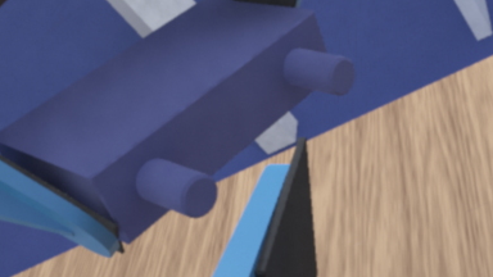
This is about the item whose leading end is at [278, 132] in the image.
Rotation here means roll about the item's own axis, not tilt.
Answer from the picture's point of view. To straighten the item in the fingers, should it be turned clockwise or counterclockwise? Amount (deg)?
Counterclockwise, 15 degrees

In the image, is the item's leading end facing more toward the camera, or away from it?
Toward
